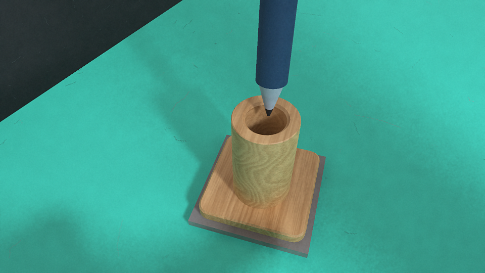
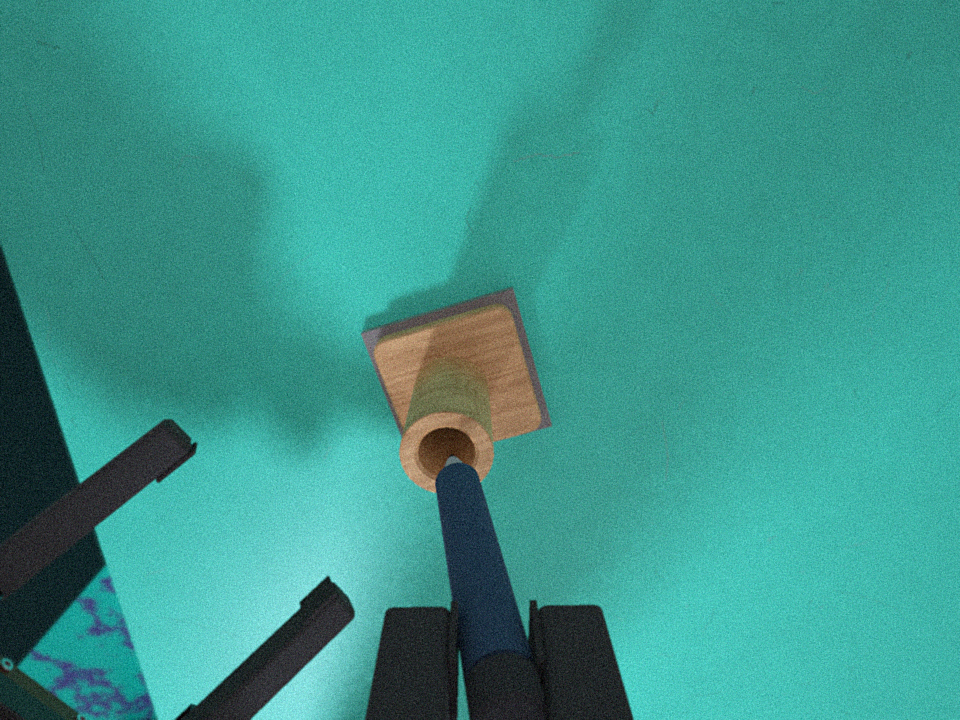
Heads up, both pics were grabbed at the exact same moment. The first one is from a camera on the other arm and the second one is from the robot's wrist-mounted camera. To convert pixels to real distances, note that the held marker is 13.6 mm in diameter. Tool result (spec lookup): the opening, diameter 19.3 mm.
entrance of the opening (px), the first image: (266, 117)
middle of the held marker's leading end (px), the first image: (268, 115)
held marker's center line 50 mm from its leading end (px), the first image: (278, 3)
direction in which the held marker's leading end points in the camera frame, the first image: [-0.02, 0.77, 0.64]
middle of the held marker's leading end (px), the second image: (451, 455)
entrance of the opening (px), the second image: (446, 454)
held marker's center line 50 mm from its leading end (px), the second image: (471, 546)
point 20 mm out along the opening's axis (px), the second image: (444, 488)
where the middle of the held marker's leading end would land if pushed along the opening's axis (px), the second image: (451, 455)
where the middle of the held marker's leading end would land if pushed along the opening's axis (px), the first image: (268, 115)

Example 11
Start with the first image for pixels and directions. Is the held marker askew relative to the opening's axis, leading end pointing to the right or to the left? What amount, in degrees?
left, 1°

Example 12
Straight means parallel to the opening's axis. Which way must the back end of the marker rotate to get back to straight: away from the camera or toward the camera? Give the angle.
Toward the camera, 8°

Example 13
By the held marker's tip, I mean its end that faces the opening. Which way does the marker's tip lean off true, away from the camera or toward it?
Toward

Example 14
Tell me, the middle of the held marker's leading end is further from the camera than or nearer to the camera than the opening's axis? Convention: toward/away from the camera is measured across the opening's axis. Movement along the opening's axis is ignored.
further

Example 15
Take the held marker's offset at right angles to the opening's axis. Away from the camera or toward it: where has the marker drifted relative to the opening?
Away from it

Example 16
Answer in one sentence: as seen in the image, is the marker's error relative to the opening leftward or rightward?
Its error is rightward.

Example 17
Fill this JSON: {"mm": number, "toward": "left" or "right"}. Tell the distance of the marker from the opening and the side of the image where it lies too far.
{"mm": 1.0, "toward": "right"}
